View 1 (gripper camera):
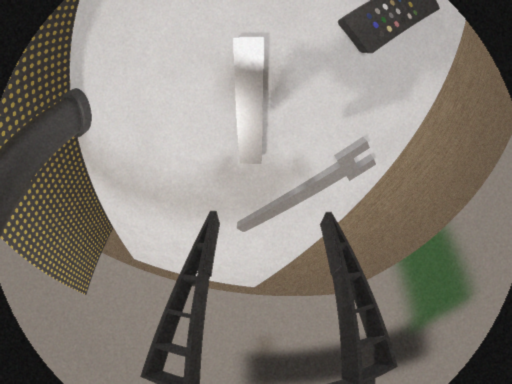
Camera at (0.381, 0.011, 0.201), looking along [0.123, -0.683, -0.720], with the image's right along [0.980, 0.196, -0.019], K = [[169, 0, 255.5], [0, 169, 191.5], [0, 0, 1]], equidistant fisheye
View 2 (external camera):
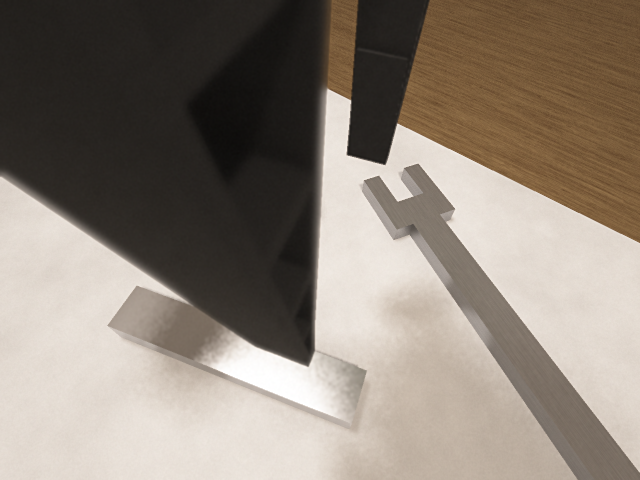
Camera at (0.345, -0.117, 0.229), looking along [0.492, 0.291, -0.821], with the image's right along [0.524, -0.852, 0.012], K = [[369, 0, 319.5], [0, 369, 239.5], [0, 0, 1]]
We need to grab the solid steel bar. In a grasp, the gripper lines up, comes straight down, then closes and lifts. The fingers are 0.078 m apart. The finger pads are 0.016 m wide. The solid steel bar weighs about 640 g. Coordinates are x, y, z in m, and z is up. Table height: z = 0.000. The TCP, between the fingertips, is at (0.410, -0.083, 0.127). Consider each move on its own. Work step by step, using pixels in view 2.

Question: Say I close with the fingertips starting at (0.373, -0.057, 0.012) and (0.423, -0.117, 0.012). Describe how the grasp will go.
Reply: Open fingertips: (251, 379) and (385, 359)
Their height above the table: 0.012 m
Way in: a finger hits the solid steel bar at (249, 383).
Answer: A finger hits the solid steel bar on the way in.

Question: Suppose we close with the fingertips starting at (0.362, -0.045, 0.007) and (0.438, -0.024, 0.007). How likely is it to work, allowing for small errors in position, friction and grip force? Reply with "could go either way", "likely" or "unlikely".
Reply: Open fingertips: (224, 385) and (272, 272)
Their height above the table: 0.007 m
Way in: clear.
The fingers overlap it by 0.012 m from their tips.
Width at the pads: 0.028 m
Once gripped, the pads press on it head-on.
Weight: about 640 g
Center of mass: (235, 352), 0.001 m horizontally from the middle of where it's gripped
The pads can hold that.
Answer: likely

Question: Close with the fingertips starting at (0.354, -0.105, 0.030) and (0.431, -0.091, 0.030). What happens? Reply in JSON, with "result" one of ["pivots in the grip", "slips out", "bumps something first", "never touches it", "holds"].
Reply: Open fingertips: (303, 460) and (355, 313)
Their height above the table: 0.030 m
Way in: clear.
Between the pads: nothing. They close 0.011 m short of it.
Answer: {"result": "never touches it"}

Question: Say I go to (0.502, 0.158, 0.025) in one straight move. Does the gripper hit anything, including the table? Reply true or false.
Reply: Path of the gripper's tip: (333, 235) to (144, 111)
Height above the table: 0.127 m to 0.025 m
Nothing is in the way.
Answer: false

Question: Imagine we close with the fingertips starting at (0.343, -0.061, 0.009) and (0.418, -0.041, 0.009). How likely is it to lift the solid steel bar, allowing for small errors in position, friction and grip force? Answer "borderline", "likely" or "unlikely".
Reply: Open fingertips: (224, 433) and (275, 303)
Their height above the table: 0.009 m
Way in: clear.
The fingers overlap it by 0.009 m from their tips.
Width at the pads: 0.029 m
Once gripped, the pads press on it head-on.
Weight: about 640 g
Center of mass: (235, 352), 0.012 m horizontally from the middle of where it's gripped
The pads can hold that.
Answer: likely

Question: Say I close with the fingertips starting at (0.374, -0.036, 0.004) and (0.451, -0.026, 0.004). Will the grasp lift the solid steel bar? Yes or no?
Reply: Open fingertips: (226, 361) and (286, 260)
Their height above the table: 0.004 m
Way in: a finger hits the solid steel bar at (232, 361).
Answer: No

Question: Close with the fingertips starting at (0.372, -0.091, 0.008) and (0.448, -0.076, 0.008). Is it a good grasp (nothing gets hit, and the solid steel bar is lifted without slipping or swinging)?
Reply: Open fingertips: (301, 416) and (345, 295)
Their height above the table: 0.008 m
Way in: clear.
The fingers overlap it by 0.011 m from their tips.
Width at the pads: 0.030 m
Once gripped, the pads press on it about 10° from head-on.
Weight: about 640 g
Center of mass: (235, 352), 0.049 m horizontally from the middle of where it's gripped
That's more twist than the pads can resist.
Answer: No
